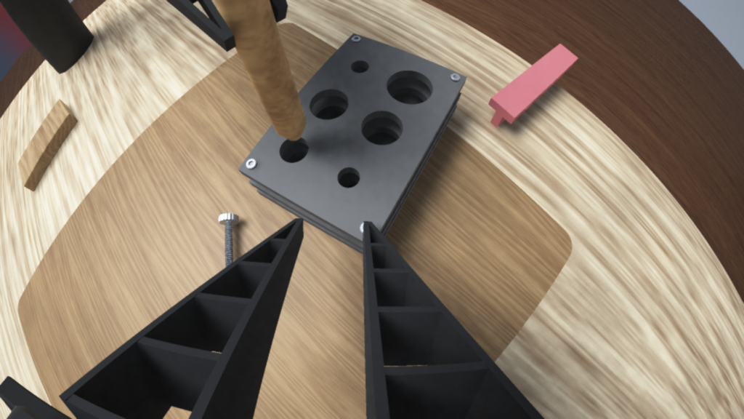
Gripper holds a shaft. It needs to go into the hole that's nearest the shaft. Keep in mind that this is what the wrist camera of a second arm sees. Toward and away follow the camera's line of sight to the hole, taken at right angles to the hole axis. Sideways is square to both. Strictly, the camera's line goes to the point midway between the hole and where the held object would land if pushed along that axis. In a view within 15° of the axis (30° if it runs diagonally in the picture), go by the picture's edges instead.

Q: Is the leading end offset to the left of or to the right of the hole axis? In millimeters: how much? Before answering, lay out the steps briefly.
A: Leading end at (294, 133), hole at (293, 149)
Gap along the axis ≈ 10.5 mm
Pushed straight in, it lands at (299, 145)
Its miss has a component of 6.6 px right
Scale that way ≈ 2.04 px/mm
Offset = 6.6 / 2.04 = 3.2 mm
=> 3.2 mm right

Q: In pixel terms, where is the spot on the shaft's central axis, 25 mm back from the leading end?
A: (280, 100)

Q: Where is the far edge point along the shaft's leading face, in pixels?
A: (291, 128)

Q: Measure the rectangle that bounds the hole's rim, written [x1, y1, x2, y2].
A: [279, 136, 308, 162]

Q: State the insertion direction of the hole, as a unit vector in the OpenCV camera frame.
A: [0.01, 0.33, 0.94]
